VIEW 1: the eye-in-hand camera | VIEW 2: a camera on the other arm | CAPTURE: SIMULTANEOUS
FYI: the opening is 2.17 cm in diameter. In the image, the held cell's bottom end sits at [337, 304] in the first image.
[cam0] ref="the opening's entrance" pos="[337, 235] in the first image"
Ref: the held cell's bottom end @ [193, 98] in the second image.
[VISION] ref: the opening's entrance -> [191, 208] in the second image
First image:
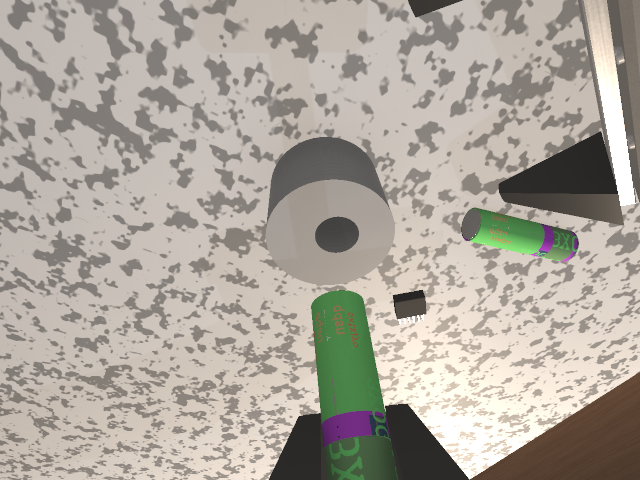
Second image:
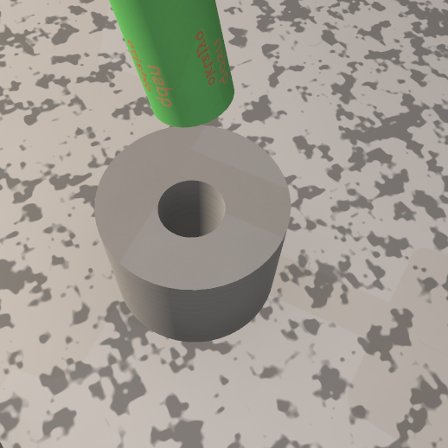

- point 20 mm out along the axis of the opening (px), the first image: [340, 261]
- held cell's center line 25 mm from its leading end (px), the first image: [345, 364]
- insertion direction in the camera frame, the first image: [-0.05, -0.59, 0.80]
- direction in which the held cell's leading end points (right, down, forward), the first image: [-0.09, -0.75, 0.65]
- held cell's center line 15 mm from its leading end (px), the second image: [177, 47]
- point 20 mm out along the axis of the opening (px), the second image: [189, 171]
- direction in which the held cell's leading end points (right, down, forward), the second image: [0.16, 0.56, 0.81]
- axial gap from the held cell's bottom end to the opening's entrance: 46 mm
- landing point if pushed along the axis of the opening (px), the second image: [196, 198]
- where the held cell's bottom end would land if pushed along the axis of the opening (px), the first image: [329, 236]
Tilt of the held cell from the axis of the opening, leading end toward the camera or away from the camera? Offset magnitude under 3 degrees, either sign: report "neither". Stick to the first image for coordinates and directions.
toward
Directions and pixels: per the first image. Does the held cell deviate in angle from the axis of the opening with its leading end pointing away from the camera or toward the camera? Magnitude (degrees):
toward, 13 degrees
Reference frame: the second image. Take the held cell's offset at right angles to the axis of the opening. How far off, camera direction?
3 mm too far from the camera.
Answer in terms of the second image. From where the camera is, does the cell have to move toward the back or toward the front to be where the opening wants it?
front
